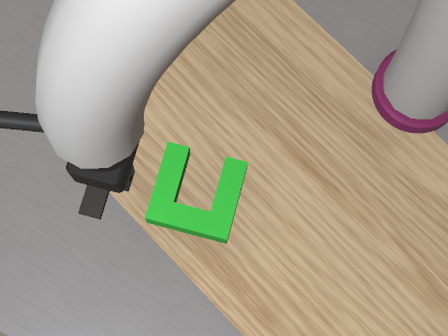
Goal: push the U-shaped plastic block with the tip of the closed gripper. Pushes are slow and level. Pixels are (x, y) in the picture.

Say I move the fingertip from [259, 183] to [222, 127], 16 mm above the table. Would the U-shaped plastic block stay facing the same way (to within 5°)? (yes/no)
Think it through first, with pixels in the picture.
In the picture, it goes mostly up.
The center of mass is at [195, 197].
The push's line passes right of the center of mass.
Pushing up, right of the center of mass, turns it counterclockwise.
Answer: no
